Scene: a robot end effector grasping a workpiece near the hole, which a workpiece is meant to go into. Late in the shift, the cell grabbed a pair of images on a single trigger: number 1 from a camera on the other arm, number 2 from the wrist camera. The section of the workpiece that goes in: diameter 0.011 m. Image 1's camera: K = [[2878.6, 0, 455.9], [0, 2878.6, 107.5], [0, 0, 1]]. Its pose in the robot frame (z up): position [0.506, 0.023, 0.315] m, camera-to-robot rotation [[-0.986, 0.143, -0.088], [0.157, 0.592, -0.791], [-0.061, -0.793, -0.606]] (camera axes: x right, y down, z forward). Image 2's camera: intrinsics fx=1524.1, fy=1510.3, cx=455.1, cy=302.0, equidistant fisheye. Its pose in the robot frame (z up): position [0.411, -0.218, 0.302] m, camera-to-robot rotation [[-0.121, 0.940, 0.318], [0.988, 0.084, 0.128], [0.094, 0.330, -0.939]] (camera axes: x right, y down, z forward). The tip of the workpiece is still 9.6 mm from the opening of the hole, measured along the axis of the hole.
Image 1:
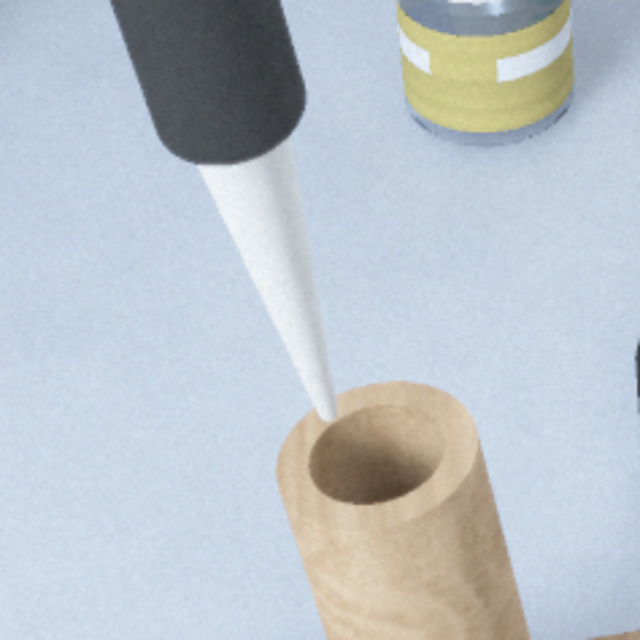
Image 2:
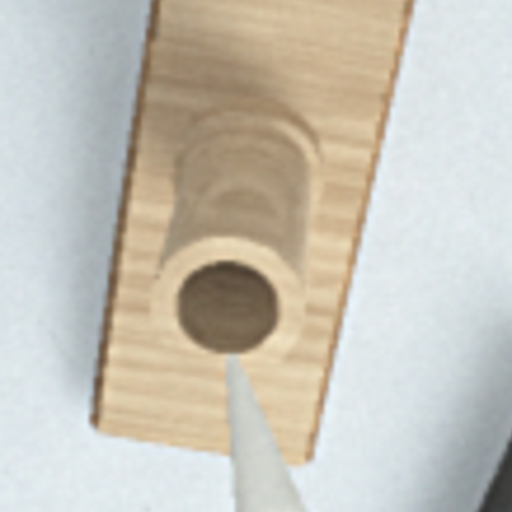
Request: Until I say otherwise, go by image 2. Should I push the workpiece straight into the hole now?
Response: No. Tilt the workpiece's back end 10.2° to the left, pivoting on its tip. Shift the workpiece 4 mm toward the viewer. Then guide it straight in.

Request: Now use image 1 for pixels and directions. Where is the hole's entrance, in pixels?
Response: (376, 453)

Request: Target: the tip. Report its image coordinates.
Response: (328, 412)

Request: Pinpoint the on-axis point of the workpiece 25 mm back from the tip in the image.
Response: (285, 279)

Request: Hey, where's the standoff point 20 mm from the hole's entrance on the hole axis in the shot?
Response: (341, 330)

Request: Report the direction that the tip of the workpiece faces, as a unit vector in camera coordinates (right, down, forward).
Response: [0.15, 0.66, 0.74]

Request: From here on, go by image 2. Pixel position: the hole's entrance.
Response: (227, 308)

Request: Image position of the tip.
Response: (232, 360)

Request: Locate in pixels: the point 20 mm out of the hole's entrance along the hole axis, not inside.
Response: (218, 370)

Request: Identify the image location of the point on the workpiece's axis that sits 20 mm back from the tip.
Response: (248, 429)

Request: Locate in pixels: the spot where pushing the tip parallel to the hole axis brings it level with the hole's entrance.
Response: (236, 331)

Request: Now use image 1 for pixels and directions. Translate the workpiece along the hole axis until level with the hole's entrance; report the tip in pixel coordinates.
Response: (346, 471)
